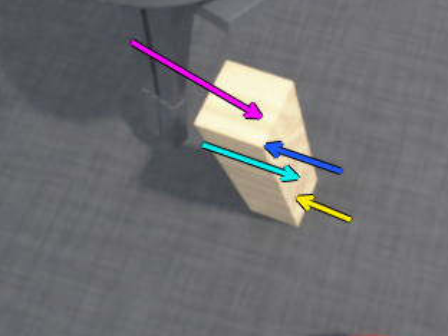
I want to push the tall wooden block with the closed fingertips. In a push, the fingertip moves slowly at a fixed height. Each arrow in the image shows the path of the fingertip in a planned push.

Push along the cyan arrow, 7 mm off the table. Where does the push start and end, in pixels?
From [204, 145] to [295, 177]

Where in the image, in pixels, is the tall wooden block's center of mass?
[268, 157]

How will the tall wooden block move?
It slides, and turns clockwise by about 60° (seen from above).
